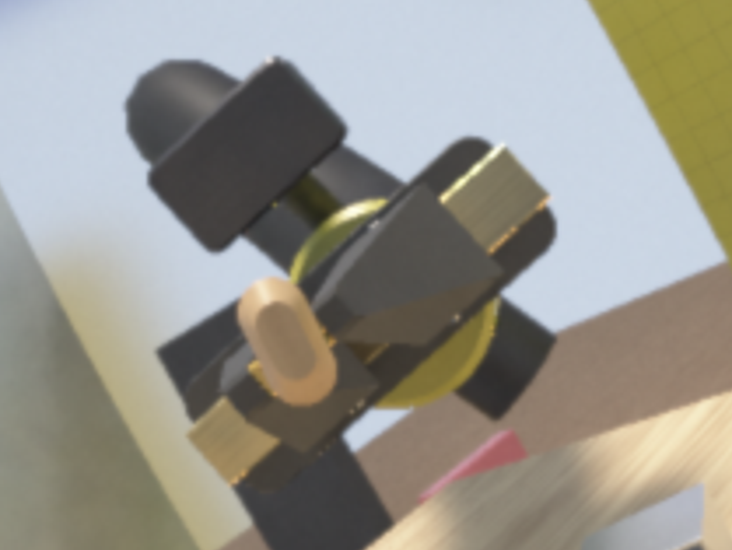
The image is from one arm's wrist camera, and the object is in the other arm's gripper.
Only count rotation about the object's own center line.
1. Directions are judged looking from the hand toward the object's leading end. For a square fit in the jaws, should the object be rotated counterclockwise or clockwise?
Clockwise
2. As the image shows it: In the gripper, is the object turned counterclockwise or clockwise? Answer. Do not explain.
Clockwise
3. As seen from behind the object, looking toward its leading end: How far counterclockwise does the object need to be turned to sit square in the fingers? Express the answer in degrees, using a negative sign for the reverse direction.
-16
